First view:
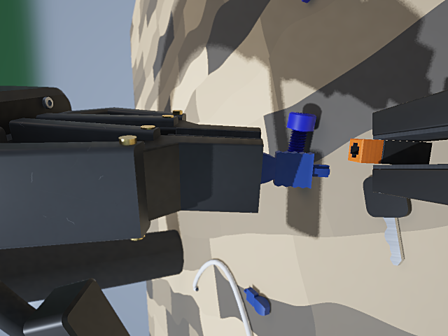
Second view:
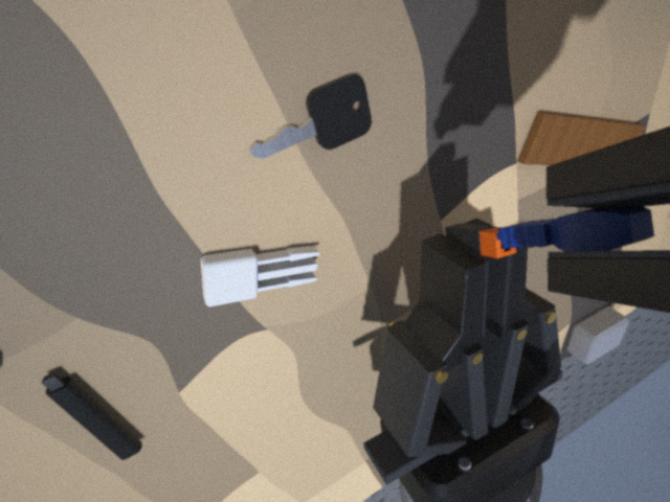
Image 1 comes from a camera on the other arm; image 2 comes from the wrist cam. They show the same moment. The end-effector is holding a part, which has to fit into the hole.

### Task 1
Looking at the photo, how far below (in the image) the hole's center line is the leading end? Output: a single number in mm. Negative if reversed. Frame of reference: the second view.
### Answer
-2.2

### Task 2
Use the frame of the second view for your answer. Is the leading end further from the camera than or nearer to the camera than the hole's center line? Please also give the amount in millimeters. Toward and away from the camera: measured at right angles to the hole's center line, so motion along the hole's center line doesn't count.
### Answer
Nearer, 9.2 mm

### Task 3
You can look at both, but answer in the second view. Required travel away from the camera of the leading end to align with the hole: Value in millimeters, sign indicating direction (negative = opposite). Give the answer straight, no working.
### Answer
9.2

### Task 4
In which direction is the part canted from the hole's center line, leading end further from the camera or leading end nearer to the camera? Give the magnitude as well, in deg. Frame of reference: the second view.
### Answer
Further, 3°

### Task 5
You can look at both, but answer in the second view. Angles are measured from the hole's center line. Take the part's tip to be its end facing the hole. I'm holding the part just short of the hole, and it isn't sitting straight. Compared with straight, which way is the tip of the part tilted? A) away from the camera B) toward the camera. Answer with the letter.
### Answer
A

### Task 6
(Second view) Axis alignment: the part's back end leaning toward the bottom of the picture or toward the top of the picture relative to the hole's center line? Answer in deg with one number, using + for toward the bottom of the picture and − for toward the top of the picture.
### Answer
-9

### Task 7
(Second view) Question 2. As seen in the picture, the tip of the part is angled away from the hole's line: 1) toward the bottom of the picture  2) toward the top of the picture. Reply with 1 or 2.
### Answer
1

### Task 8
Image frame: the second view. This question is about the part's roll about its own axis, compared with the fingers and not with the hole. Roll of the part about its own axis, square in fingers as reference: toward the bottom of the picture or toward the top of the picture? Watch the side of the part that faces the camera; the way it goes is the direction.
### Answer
Down
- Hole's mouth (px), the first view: [354, 150]
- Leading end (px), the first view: [328, 171]
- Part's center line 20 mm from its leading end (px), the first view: [271, 167]
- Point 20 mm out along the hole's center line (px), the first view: [296, 147]
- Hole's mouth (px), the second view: [507, 243]
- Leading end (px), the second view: [501, 235]
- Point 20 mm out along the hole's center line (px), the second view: [568, 253]
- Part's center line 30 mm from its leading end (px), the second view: [610, 228]
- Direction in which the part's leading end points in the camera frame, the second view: [-0.37, 0.01, 0.93]
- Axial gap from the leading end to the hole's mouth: 5.9 mm
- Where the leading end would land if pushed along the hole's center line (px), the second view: [486, 233]
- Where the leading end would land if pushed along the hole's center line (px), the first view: [344, 171]

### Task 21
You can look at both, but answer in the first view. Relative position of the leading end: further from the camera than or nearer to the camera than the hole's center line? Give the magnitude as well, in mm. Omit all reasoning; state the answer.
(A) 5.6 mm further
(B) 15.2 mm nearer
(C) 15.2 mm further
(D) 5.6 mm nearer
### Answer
A
